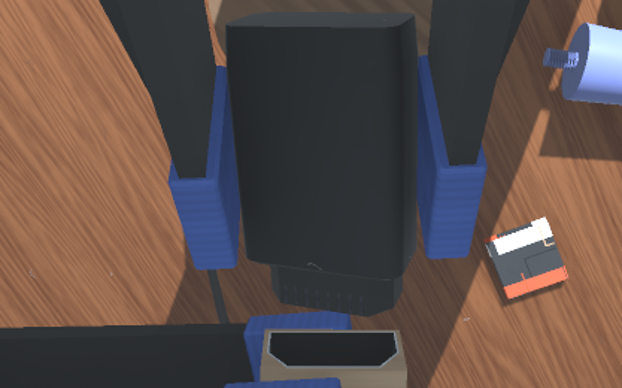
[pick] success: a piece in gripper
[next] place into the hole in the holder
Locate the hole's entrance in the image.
(332, 349)

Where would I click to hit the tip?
(333, 296)

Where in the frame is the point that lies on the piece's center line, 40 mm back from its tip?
(322, 69)

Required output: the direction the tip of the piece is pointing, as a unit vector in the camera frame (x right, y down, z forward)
[0.05, 0.92, 0.40]

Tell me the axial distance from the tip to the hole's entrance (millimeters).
10.8 mm

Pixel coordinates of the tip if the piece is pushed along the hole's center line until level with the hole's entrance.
(332, 348)

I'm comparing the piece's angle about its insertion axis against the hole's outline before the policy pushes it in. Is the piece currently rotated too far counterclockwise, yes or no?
No.

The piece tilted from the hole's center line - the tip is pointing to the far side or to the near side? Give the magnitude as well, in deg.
0.0°

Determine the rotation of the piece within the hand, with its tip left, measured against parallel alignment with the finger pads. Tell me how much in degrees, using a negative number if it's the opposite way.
0.0

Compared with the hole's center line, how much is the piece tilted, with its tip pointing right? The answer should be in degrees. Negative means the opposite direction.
3.1

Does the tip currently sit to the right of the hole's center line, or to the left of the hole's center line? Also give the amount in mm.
Left, 0.1 mm

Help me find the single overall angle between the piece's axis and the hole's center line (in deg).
3.1°

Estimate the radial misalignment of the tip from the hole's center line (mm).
0.2 mm
